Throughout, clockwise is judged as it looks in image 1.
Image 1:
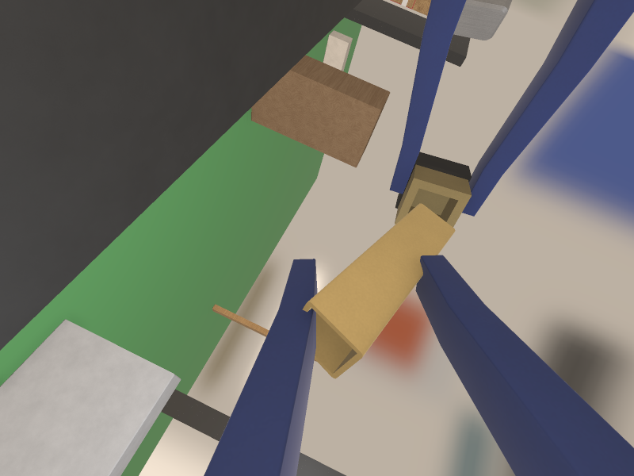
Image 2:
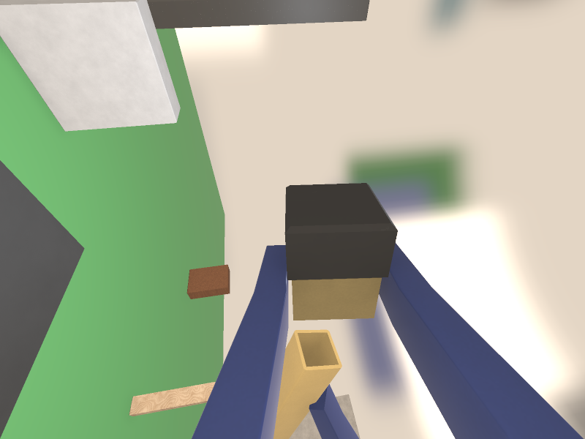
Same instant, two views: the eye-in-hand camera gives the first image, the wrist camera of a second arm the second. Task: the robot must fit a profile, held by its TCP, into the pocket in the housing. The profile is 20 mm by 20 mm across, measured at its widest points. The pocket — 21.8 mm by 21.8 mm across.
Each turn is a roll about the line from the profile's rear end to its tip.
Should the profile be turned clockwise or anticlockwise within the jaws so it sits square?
anticlockwise
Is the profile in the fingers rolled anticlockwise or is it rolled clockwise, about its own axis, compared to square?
clockwise
